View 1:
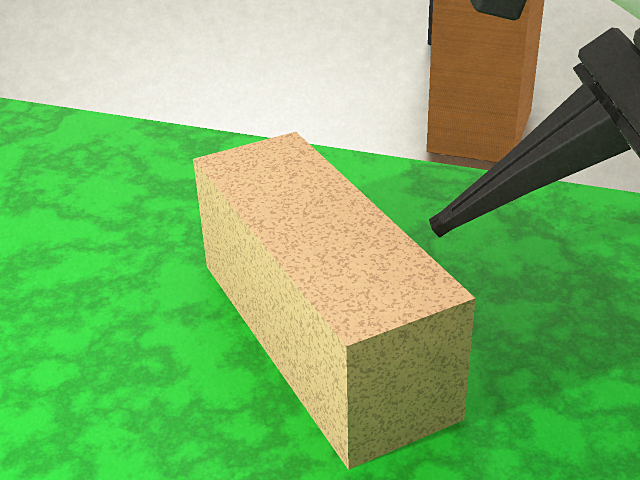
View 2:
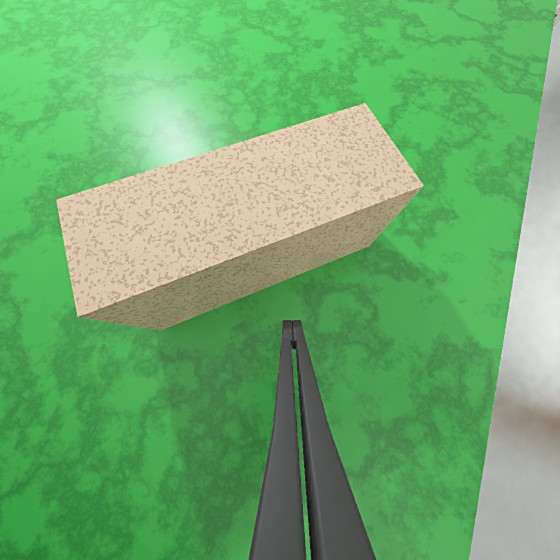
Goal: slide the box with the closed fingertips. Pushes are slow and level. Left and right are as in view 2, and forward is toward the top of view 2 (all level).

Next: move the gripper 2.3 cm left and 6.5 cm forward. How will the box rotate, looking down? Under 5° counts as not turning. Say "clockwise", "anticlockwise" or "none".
none

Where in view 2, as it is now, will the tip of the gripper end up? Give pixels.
[256, 229]

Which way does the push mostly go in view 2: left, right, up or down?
up

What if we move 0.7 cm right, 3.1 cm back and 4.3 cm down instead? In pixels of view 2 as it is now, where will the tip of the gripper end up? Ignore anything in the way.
[297, 372]

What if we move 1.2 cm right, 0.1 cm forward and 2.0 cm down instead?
[307, 325]

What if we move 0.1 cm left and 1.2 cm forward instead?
[290, 304]

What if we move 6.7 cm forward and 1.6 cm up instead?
[291, 215]
